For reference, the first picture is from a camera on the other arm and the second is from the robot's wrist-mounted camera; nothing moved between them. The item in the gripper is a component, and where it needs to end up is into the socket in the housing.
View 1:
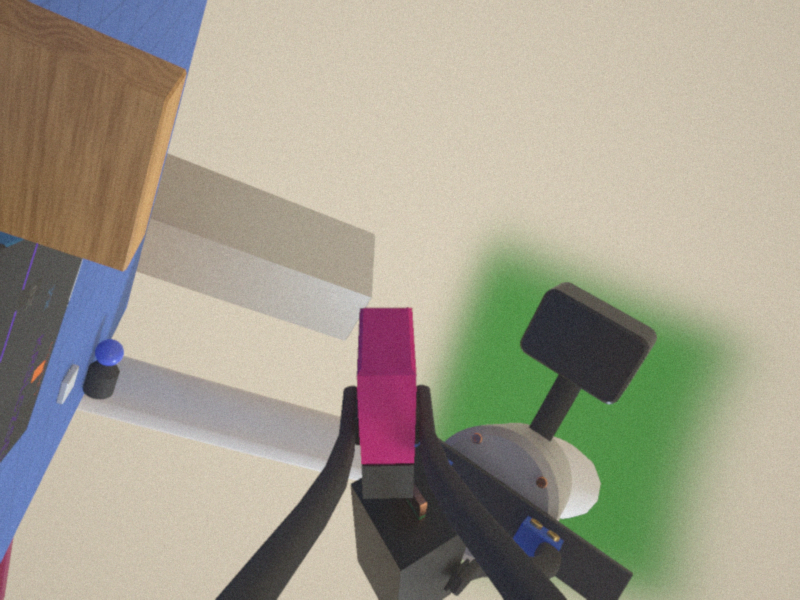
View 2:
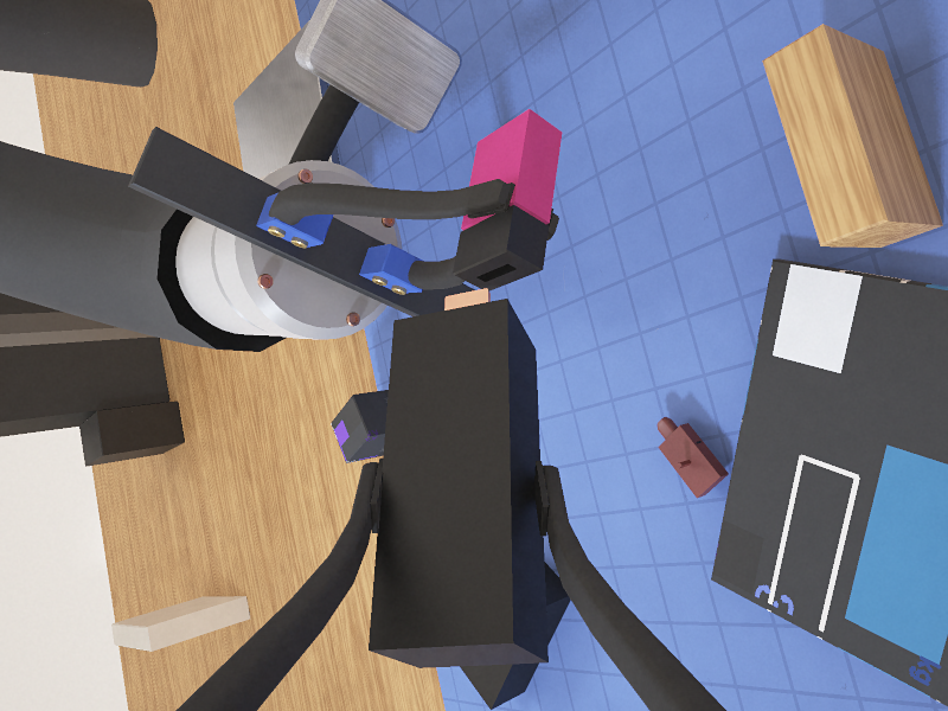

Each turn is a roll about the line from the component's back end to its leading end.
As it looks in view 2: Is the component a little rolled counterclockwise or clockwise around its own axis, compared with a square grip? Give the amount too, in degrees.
counterclockwise, 21°
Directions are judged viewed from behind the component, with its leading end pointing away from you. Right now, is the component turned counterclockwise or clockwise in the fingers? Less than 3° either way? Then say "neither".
counterclockwise
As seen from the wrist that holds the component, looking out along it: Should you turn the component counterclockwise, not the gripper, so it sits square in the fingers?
no
